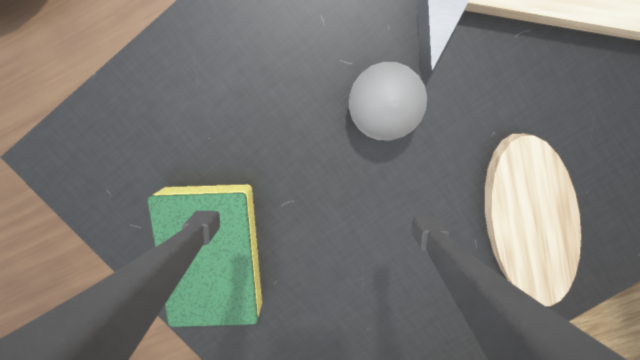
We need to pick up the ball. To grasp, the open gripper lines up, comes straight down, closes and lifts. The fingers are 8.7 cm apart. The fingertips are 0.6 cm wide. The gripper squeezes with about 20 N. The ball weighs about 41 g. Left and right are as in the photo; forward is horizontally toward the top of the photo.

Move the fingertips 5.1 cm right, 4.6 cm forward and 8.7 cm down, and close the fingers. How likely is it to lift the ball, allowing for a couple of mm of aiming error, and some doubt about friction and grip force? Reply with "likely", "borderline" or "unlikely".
likely

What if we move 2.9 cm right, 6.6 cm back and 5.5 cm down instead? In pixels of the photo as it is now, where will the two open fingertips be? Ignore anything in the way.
(295, 283) and (428, 287)

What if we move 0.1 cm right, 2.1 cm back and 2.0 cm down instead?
(235, 243) and (401, 248)

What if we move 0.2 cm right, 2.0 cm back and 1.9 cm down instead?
(236, 243) and (403, 248)

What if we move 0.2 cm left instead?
(216, 220) and (408, 225)
